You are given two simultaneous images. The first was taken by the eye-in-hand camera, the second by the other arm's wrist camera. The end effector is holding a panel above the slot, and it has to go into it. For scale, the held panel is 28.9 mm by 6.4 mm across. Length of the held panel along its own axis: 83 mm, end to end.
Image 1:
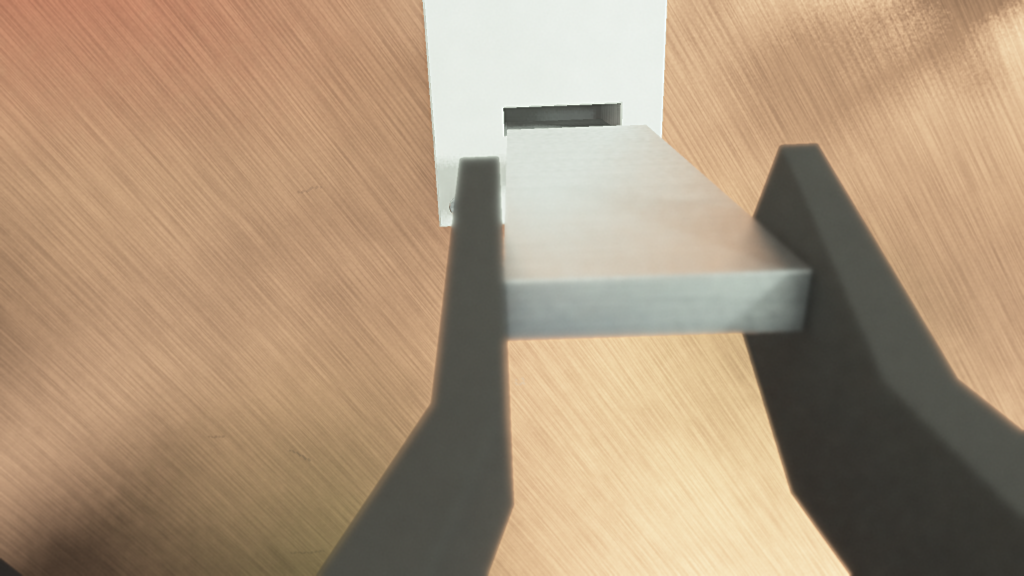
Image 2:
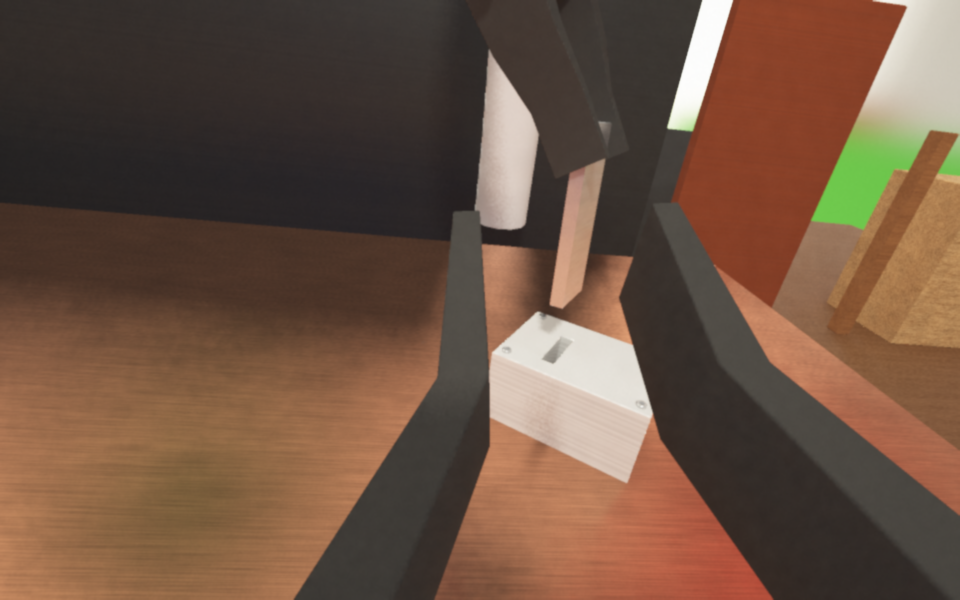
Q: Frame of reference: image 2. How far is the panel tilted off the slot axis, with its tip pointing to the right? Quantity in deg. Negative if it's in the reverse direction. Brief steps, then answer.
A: Tip at (566,297)
50 mm back along its center line: (582,198)
If it were straight, that would be at (587,200)
The difference has a component of 4.9 px to the left
At about 2.21 px/mm, that's 4.9 / 2.21 = 2.2 mm
Its rear end leans asin(2.2 / 50) = 3° that way, so its tip points to the right
Answer: +3

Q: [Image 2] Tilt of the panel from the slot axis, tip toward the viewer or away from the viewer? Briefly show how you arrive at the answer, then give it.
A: If it were straight, the panel would be seen about 65° from end-on
It's seen about 68° from end-on
Its rear end leans 68 - 65 = 3° away from the viewer, so its tip points toward the viewer
Answer: Toward

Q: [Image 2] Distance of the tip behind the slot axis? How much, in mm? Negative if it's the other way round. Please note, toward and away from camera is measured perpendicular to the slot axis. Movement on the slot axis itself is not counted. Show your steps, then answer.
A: Tip at (566,297), slot at (557,349)
Gap along the axis ≈ 30.6 mm
Pushed straight in, it lands at (555,348)
Its miss has a component of 0.3 px away from the viewer
Scale that way ≈ 0.96 px/mm
Offset = 0.3 / 0.96 = 0.3 mm
Answer: +0.3
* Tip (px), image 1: (576,142)
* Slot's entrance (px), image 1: (562,119)
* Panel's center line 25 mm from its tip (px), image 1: (589,169)
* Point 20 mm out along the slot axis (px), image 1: (570,129)
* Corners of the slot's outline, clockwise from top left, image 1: (503,107), (621,103), (620,131), (504,136)
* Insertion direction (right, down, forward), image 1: [-0.02, -0.34, 0.94]
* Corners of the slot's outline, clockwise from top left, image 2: (561,335), (573,340), (553,363), (540,358)
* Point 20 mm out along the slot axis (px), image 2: (565,316)
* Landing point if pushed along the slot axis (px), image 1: (562,126)

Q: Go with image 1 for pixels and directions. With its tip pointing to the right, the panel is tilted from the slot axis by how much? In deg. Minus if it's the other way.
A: +1
